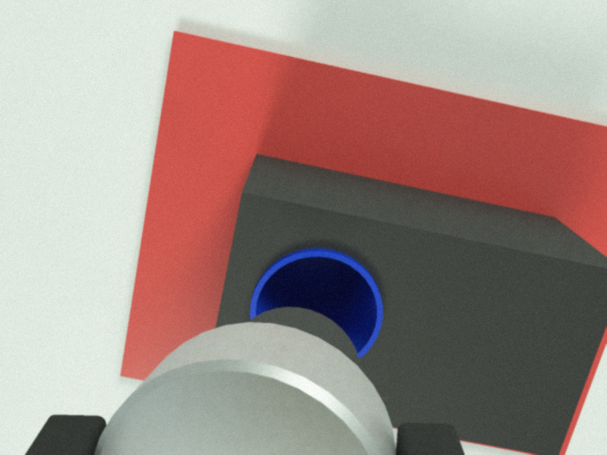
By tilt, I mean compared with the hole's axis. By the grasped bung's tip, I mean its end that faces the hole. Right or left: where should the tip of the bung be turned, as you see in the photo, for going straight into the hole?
left

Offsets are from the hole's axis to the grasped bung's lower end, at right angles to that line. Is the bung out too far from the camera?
No

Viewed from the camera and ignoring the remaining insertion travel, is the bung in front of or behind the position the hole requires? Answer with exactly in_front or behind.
in_front

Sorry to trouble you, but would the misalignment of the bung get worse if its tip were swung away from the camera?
Yes

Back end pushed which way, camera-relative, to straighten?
Away from the camera.

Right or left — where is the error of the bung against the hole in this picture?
Left

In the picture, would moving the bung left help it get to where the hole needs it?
No

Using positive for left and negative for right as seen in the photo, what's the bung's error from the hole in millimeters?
+4.8 mm
